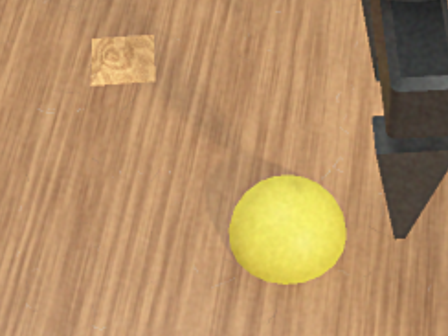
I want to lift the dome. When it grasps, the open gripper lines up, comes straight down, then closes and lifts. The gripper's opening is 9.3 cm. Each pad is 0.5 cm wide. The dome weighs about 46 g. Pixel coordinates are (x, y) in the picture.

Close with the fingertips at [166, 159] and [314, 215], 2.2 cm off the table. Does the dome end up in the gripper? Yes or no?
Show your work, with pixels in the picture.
Way in: a finger hits the dome at [313, 210].
Answer: No
